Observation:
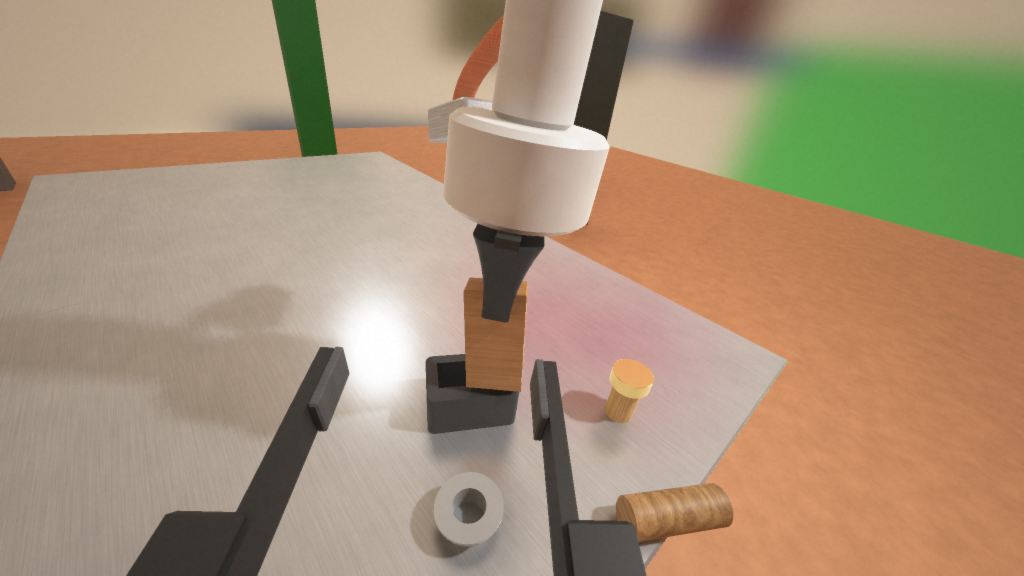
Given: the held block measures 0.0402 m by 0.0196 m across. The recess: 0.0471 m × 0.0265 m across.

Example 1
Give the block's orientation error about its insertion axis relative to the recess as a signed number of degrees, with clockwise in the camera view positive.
18°
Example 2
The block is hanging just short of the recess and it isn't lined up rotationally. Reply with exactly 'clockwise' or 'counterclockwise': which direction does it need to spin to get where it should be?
counterclockwise
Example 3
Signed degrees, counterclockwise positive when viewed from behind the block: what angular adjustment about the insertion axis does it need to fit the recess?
+18
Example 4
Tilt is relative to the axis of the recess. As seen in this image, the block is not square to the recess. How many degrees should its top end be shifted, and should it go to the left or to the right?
4 degrees, to the right
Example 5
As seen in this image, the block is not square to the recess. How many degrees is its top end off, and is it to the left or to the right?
4 degrees, to the left
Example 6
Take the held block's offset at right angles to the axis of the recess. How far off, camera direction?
11.8 mm too close to the camera.
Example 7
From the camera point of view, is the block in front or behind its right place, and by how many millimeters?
In front, 11.8 mm
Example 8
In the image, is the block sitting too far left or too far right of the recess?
Right
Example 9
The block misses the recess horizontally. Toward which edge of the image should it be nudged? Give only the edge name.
left
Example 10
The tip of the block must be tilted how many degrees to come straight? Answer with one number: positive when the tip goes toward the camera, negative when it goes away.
-5°
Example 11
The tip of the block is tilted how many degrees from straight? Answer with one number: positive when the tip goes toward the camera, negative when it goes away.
+5°
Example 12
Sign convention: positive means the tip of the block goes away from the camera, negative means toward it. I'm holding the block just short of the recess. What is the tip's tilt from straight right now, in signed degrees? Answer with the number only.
-5
